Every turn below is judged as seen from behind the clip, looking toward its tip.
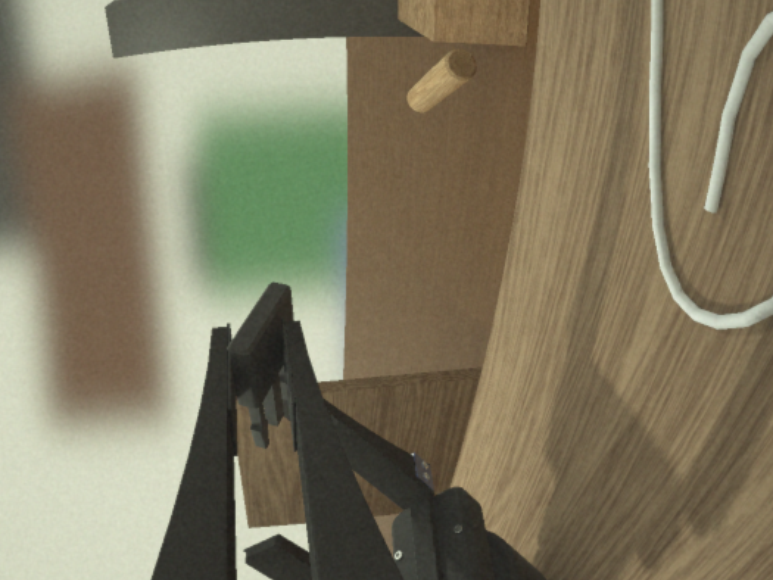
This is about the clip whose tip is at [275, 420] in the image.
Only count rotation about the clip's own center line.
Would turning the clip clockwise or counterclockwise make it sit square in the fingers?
Counterclockwise
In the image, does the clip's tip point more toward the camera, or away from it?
Away
